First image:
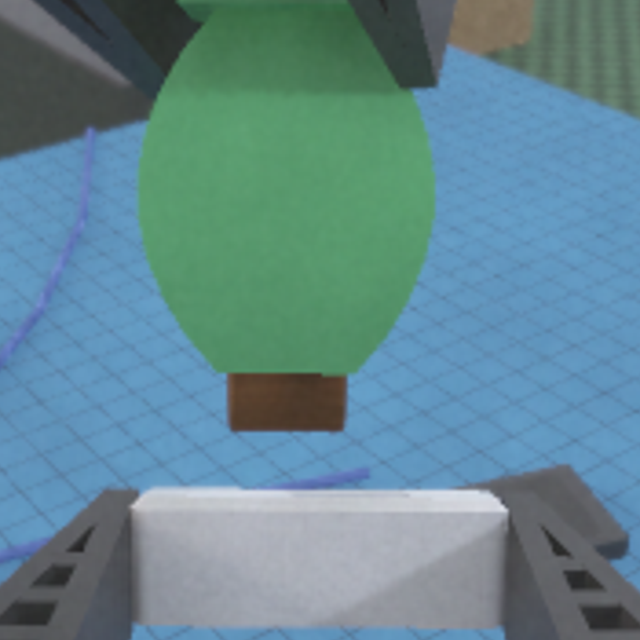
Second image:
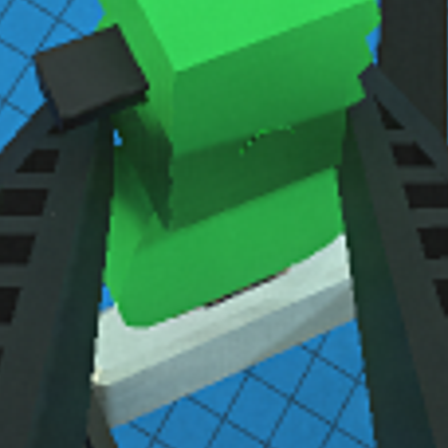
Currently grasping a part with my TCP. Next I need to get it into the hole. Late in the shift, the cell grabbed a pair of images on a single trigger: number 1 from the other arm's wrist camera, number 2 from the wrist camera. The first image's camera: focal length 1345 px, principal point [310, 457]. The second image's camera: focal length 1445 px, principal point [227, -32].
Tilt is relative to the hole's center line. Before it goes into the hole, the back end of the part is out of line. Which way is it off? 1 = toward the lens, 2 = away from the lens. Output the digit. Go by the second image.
1

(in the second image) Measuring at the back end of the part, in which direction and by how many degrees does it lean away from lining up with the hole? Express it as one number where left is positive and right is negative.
-2.9°

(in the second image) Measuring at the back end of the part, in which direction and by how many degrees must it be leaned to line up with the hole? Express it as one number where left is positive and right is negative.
+2.9°

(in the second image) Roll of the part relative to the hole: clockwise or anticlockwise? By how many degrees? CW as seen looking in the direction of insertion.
0.3° clockwise

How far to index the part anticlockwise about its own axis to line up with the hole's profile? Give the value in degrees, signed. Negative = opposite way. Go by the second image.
0.3

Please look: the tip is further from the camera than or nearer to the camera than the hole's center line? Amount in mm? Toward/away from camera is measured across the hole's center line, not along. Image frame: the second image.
7 mm nearer

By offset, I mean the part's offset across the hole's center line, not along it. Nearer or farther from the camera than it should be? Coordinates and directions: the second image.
nearer

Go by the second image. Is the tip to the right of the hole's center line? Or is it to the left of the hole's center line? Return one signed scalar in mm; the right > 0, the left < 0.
-5

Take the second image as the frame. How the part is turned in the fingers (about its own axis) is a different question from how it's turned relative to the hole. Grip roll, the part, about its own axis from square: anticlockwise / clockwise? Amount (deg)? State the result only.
24.7° anticlockwise
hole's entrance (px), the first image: [347, 493]
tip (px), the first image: [286, 430]
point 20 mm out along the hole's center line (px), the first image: [348, 335]
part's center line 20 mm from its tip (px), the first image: [287, 267]
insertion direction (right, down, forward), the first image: [-0.01, 1.00, 0.09]
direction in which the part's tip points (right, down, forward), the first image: [-0.01, 0.98, 0.20]
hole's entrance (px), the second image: [242, 281]
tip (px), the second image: [208, 295]
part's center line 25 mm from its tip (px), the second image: [215, 219]
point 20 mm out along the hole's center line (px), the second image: [242, 210]
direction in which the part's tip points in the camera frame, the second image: [-0.04, 0.59, 0.81]
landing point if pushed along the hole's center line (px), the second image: [209, 323]
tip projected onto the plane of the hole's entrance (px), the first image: [286, 497]

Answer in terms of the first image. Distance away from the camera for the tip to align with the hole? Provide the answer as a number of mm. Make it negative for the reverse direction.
4

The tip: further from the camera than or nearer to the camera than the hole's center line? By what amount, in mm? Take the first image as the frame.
4 mm nearer

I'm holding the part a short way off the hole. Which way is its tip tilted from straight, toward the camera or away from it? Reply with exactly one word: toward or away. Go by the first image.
away

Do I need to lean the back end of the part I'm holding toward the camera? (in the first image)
No.
